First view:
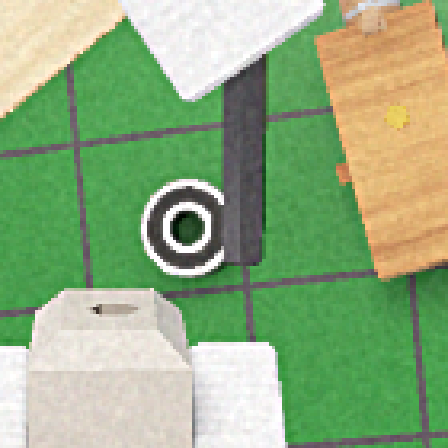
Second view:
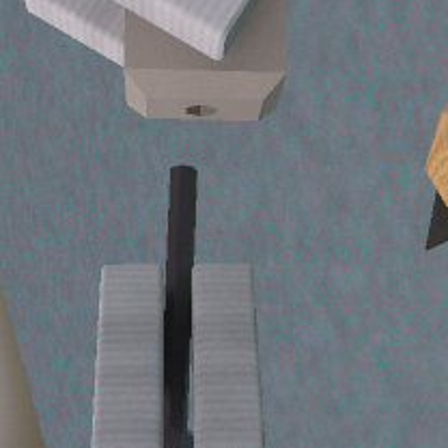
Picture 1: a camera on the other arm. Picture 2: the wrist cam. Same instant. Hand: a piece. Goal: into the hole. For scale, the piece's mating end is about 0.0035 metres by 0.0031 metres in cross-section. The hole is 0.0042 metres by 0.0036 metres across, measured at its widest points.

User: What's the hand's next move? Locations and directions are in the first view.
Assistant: Roll the piece 17 degrees clockwise, as seen from its back end. Shift the piece 10.0 mm to the left and 1.4 mm away from the viewer. Then guide it straight in.
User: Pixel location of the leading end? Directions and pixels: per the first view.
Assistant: (243, 261)
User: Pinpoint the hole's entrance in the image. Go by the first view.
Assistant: (114, 309)
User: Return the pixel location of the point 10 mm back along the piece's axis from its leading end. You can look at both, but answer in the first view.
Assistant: (244, 132)
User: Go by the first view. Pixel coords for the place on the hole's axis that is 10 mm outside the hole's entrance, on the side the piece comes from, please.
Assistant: (113, 183)
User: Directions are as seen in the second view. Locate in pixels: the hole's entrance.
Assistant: (201, 110)
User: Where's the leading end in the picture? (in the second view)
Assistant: (184, 168)
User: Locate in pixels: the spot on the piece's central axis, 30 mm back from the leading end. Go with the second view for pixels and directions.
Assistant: (174, 407)
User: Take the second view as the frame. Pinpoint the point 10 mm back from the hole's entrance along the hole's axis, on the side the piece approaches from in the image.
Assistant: (200, 193)
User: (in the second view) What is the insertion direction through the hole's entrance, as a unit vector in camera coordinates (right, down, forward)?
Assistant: [0.00, -0.99, 0.16]
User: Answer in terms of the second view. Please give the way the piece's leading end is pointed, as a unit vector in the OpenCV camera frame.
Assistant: [0.03, -0.99, 0.16]
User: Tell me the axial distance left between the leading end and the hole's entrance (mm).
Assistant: 4.1 mm
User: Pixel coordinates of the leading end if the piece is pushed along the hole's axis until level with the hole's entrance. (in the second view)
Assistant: (184, 136)
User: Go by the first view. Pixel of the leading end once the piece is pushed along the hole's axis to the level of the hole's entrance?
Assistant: (242, 313)
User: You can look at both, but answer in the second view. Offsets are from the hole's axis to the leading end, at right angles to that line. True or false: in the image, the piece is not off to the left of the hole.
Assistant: False
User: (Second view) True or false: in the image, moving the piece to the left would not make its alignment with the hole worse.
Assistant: False
